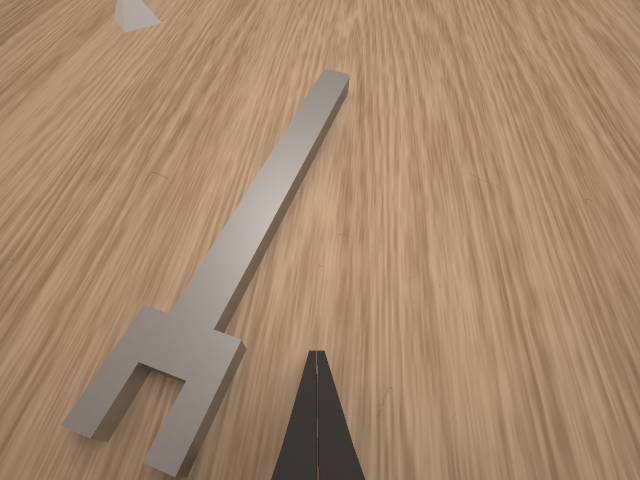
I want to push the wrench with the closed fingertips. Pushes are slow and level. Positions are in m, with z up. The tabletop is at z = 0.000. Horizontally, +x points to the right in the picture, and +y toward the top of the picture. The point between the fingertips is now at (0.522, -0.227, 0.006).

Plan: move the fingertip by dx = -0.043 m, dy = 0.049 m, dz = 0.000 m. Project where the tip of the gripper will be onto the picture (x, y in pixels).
(217, 245)

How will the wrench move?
It slides, and turns clockwise by about 10° (seen from above).
